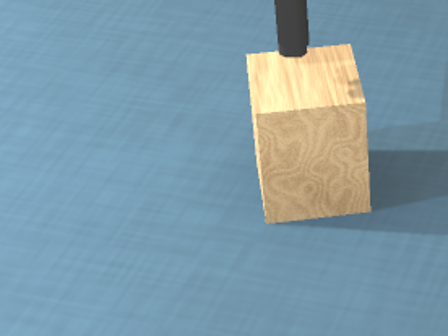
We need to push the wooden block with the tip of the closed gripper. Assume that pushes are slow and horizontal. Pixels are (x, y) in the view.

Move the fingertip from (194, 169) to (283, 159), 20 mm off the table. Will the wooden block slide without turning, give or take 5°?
No
